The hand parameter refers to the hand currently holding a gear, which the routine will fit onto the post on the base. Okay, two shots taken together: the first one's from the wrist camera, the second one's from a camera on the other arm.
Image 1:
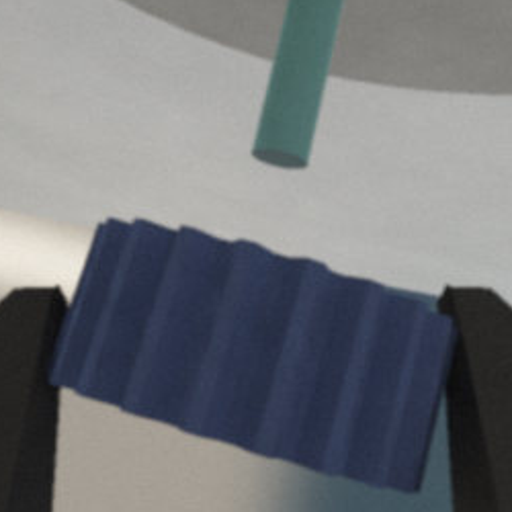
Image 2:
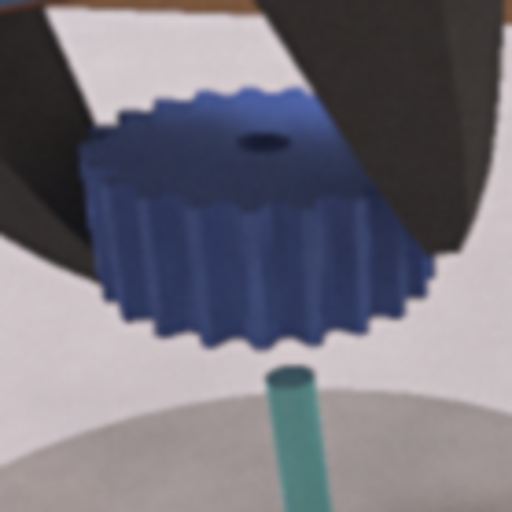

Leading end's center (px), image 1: (274,280)
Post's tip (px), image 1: (279,159)
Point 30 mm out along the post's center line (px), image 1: (232,363)
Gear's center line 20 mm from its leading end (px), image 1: (234,416)
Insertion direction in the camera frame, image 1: [0.22, -0.95, 0.23]
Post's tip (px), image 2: (290,376)
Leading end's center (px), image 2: (272,271)
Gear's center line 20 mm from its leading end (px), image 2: (263,155)
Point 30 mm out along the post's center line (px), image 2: (266,208)
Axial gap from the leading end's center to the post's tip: 17 mm
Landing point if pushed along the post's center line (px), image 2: (285,362)
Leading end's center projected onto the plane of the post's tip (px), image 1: (298,171)
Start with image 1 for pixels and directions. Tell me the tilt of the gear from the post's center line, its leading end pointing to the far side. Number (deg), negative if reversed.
0
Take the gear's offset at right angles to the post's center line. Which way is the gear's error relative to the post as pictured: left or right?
Right
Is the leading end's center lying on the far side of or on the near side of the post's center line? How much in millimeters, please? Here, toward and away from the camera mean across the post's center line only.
Far side, 4 mm
